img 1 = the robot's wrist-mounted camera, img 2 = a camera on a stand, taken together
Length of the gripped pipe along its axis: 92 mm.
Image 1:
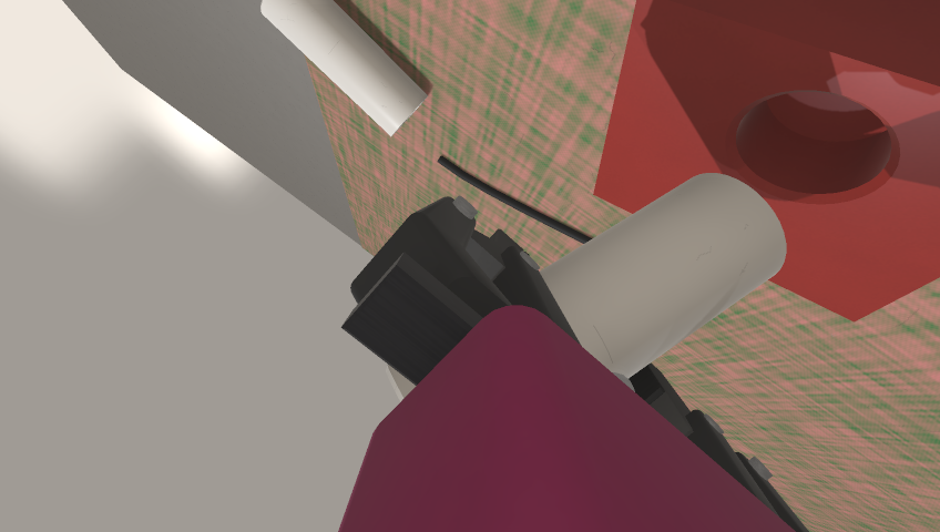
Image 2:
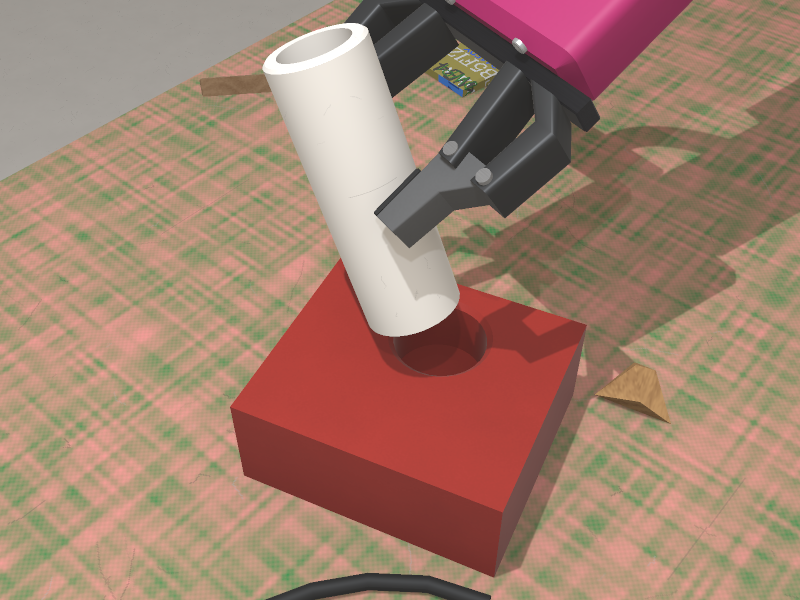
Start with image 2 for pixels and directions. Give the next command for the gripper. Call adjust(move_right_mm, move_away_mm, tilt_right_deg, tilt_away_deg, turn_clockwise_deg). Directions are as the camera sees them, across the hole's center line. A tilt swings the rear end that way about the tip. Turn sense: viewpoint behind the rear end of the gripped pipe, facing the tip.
adjust(9.4, 7.4, 19, -12, 0)
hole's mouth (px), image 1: (803, 152)
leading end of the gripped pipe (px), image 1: (726, 228)
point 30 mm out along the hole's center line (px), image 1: (754, 242)
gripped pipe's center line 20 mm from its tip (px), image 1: (668, 266)
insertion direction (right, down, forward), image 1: [0.58, -0.76, 0.29]
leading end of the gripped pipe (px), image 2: (413, 306)
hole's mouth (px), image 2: (440, 336)
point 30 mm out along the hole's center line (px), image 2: (442, 274)
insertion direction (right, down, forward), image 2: [0.00, 0.70, 0.71]
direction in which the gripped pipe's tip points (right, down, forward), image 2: [0.31, 0.80, 0.51]
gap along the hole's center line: 2.23 cm
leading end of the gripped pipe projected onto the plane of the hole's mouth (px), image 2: (412, 351)
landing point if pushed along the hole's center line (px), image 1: (760, 168)
